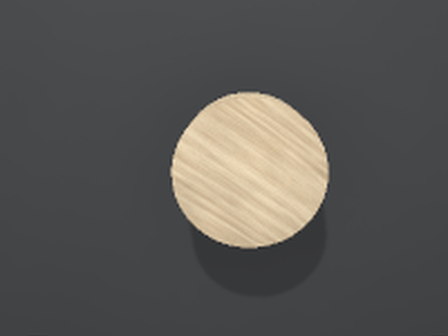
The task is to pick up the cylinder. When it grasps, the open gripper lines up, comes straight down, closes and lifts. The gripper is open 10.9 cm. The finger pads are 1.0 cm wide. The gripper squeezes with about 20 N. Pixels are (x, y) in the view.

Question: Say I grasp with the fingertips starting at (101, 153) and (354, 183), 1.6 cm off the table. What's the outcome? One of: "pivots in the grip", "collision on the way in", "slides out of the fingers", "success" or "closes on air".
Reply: success
